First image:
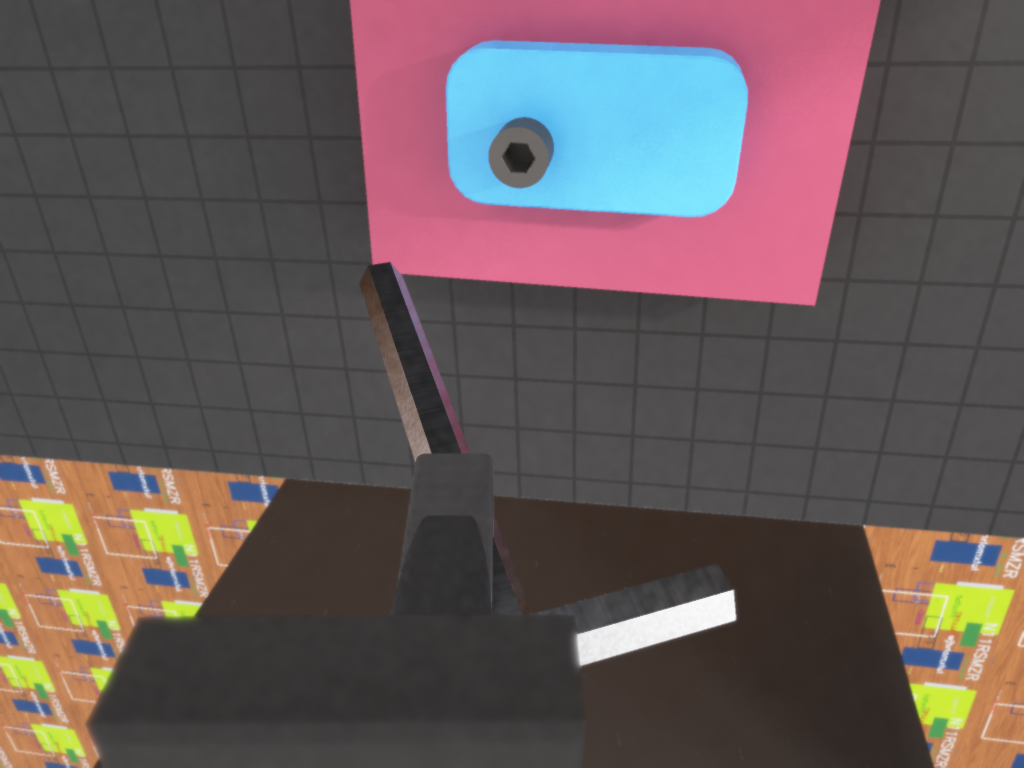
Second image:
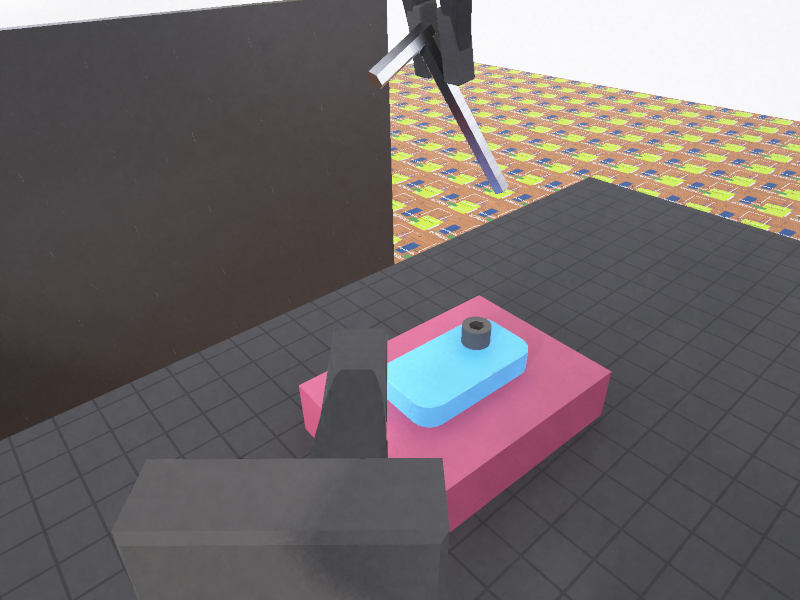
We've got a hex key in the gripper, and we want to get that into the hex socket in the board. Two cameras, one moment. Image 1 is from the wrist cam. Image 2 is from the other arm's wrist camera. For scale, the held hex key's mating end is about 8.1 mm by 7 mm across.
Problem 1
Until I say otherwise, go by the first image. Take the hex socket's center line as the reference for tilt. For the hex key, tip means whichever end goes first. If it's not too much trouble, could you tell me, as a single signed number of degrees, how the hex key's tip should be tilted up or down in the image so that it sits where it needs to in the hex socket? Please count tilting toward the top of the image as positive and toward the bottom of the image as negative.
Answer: -11°
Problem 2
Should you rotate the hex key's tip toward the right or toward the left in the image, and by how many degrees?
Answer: Toward the right, 27°
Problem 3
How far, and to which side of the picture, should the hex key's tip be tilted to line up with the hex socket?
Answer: 27° to the right
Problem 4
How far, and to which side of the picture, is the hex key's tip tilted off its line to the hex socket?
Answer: 27° to the left
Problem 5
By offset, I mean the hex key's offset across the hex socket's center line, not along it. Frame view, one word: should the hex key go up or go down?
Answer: up
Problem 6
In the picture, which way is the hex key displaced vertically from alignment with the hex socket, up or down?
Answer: Down
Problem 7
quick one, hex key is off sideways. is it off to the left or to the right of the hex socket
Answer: to the left
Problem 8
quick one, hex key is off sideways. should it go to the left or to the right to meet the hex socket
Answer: to the right
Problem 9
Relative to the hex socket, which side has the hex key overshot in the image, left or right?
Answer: Left
